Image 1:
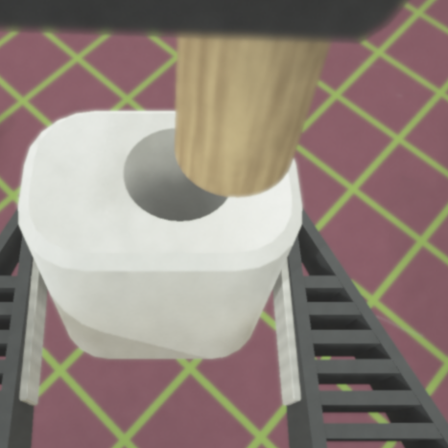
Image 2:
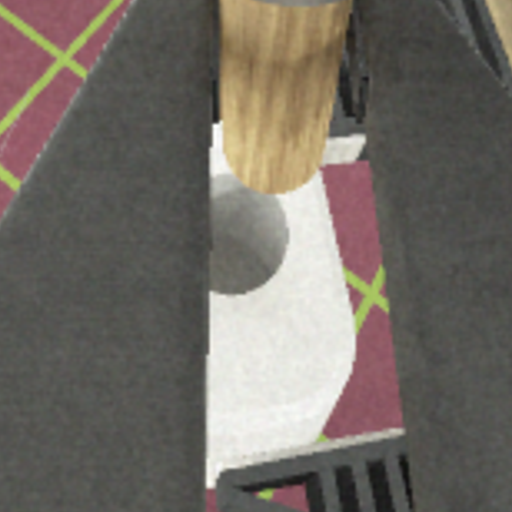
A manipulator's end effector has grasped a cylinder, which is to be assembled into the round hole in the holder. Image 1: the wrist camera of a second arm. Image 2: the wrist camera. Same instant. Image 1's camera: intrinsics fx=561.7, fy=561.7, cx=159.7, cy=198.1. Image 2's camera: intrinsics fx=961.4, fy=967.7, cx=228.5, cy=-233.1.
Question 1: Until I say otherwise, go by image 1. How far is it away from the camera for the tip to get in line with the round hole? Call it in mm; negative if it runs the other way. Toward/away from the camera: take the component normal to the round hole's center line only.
4.7

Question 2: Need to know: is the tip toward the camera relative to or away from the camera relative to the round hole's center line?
toward

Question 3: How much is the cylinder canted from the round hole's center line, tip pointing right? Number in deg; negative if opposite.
0

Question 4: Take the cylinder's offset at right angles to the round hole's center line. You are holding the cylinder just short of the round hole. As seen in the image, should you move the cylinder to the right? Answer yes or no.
No

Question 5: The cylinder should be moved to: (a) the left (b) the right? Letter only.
a

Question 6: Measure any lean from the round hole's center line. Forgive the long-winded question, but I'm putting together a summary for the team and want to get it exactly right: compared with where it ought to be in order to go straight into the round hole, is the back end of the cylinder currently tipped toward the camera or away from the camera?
Away
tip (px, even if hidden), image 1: (231, 157)
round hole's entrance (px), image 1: (179, 172)
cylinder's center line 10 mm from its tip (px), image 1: (243, 88)
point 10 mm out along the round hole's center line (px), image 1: (181, 121)
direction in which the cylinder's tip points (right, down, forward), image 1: [0.00, 0.54, 0.84]
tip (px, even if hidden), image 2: (272, 146)
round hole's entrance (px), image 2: (231, 231)
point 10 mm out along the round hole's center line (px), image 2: (234, 201)
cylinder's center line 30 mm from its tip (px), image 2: (283, 18)
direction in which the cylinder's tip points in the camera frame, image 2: [0.00, 0.68, 0.73]
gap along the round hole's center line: 10.9 mm
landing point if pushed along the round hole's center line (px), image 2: (267, 182)
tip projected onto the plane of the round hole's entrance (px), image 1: (221, 210)
